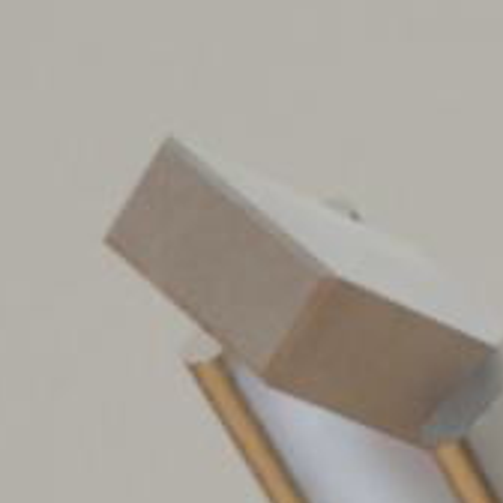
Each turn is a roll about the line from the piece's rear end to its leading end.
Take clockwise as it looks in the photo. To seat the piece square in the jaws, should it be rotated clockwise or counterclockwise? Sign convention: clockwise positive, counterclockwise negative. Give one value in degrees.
-17

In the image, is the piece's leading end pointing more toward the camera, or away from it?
toward
